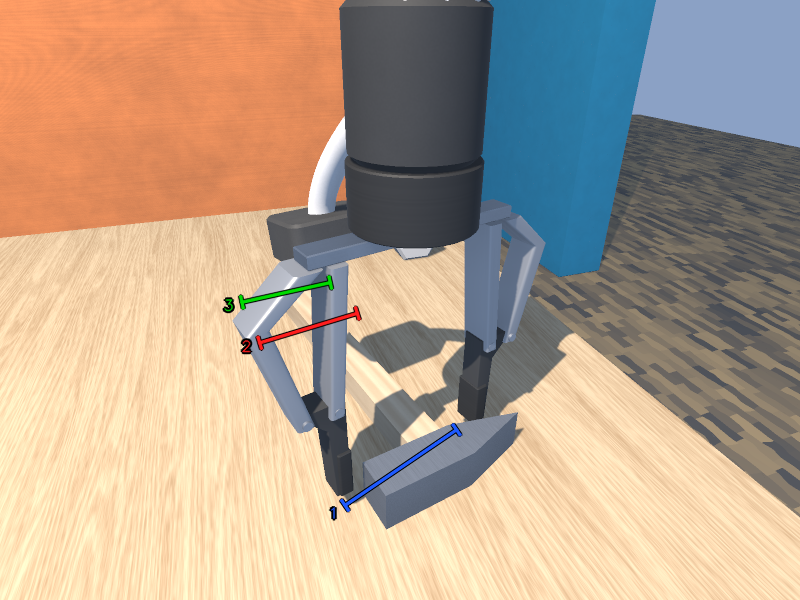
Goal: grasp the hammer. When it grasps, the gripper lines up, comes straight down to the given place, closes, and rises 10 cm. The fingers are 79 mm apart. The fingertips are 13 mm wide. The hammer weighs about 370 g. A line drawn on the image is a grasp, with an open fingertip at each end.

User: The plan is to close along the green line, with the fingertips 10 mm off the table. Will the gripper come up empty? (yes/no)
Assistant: yes
